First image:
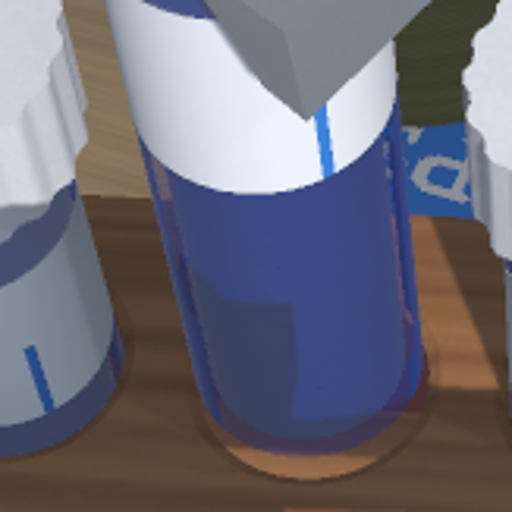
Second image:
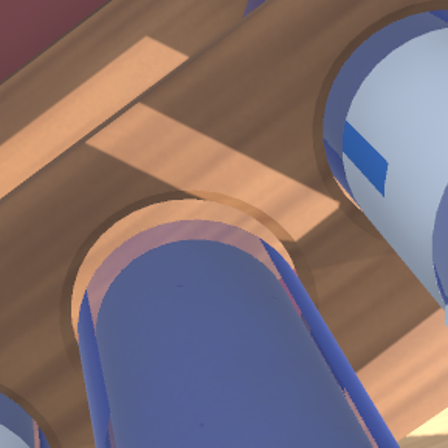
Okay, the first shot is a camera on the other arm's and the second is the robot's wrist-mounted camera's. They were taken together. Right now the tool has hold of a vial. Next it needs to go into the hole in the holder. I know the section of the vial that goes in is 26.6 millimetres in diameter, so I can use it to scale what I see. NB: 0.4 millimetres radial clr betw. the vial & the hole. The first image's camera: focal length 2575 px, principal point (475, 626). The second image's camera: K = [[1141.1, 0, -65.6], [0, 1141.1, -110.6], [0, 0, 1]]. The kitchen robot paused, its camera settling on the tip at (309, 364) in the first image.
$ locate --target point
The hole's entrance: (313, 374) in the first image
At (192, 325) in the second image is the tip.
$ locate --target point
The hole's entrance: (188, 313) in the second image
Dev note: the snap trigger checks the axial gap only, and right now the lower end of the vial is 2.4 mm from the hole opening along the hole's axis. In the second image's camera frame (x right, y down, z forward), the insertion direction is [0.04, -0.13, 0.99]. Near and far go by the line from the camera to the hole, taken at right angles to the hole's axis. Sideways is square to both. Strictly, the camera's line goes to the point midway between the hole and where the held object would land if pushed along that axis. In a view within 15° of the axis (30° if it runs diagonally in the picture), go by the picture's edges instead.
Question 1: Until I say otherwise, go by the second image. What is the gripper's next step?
It's lined up and straight, so guide it straight in.
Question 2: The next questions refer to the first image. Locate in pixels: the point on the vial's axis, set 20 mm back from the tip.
(292, 263)
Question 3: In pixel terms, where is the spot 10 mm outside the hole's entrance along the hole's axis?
(305, 326)
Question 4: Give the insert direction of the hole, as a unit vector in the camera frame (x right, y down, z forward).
[0.04, 0.47, 0.88]
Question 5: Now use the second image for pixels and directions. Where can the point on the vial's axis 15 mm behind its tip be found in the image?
(219, 399)
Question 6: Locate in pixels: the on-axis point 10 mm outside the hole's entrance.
(205, 358)
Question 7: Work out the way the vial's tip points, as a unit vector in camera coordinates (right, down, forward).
[0.04, -0.13, 0.99]
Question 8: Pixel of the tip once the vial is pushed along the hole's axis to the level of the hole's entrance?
(188, 315)
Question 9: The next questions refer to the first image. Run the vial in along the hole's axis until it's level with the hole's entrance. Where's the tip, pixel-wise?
(311, 376)
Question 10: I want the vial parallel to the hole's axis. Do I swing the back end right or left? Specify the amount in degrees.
0°
